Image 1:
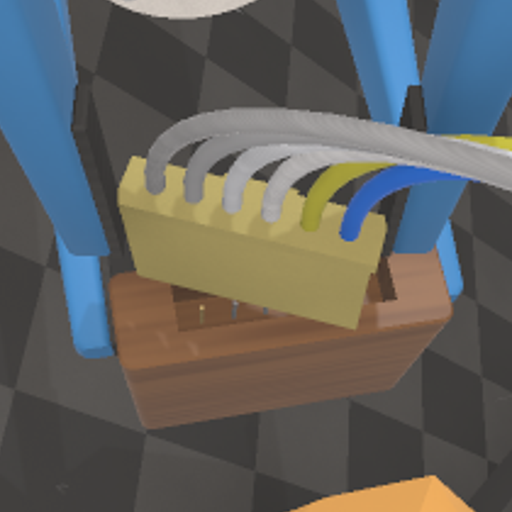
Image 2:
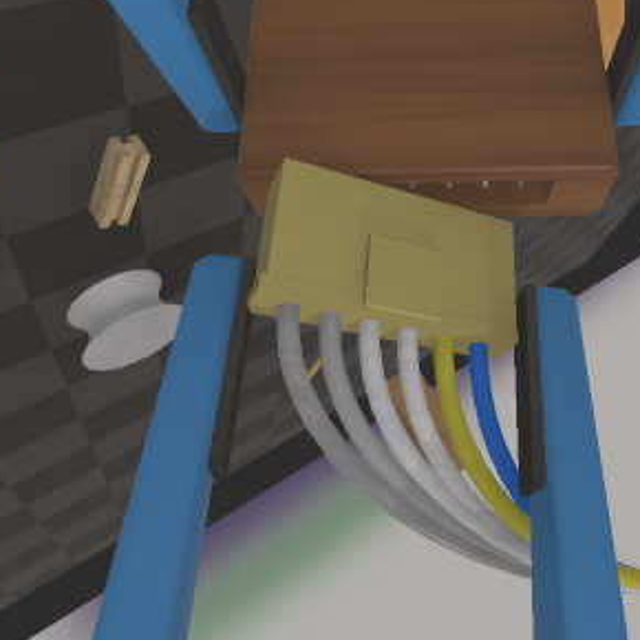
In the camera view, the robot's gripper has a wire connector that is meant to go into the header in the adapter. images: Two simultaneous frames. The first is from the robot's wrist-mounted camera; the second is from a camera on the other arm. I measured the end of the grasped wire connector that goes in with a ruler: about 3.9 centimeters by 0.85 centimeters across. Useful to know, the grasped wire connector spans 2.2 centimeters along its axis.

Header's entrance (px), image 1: [285, 292]
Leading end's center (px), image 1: [252, 282]
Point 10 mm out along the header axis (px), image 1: [291, 268]
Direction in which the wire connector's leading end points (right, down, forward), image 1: [-0.03, 0.40, 0.92]
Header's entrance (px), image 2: [431, 194]
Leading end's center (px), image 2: [395, 203]
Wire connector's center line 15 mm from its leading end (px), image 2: [390, 287]
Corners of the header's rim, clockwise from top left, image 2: [306, 184], [554, 180], [546, 204], [315, 208]
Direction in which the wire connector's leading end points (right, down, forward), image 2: [0.02, -0.87, 0.49]
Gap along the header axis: 2.3 mm
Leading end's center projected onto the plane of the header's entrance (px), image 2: [395, 190]
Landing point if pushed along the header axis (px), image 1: [251, 287]

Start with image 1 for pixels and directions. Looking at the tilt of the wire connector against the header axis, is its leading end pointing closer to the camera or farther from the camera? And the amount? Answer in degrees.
6 degrees closer

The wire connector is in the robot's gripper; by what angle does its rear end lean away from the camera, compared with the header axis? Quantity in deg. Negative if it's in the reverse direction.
6

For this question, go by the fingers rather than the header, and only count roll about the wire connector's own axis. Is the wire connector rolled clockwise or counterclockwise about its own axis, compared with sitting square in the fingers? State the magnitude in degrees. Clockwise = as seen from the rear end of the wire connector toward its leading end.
16 degrees clockwise

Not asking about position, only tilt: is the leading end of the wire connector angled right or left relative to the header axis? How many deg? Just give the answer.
5 degrees right

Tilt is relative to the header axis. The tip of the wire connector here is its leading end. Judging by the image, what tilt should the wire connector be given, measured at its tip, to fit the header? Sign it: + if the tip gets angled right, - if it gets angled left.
-5°

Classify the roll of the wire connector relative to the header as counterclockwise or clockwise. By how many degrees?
26 degrees clockwise

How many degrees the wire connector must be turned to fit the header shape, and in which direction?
26° counterclockwise

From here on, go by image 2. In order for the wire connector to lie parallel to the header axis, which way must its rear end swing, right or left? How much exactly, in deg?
3 degrees right

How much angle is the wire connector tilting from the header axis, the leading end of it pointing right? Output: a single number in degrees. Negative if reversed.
3
